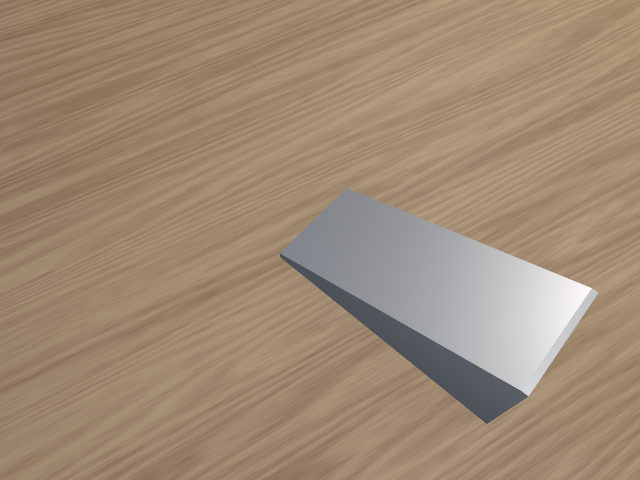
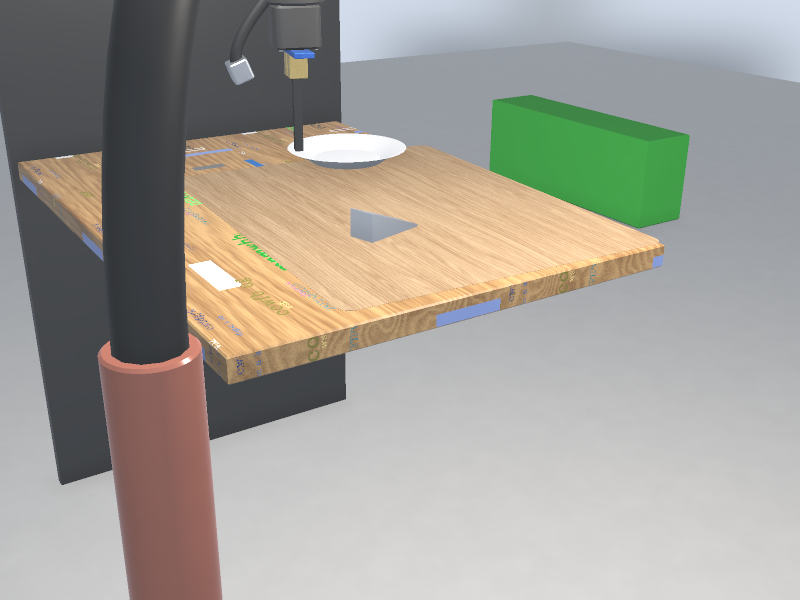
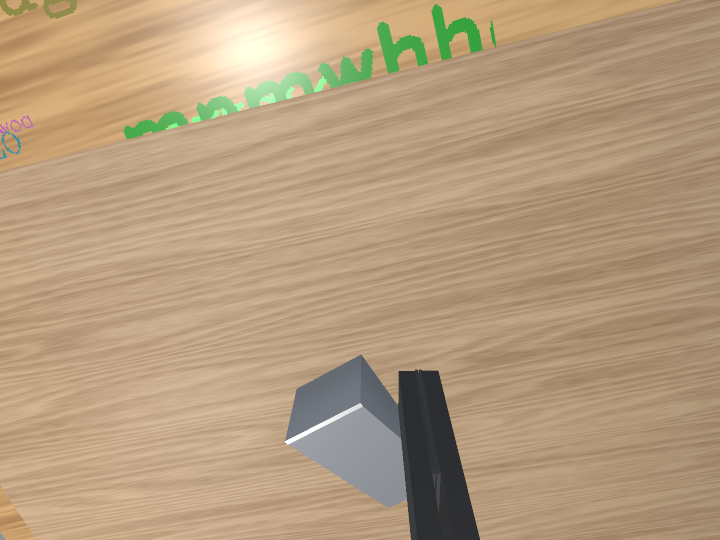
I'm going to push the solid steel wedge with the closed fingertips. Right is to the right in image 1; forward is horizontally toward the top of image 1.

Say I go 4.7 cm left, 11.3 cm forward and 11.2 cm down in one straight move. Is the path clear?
No.
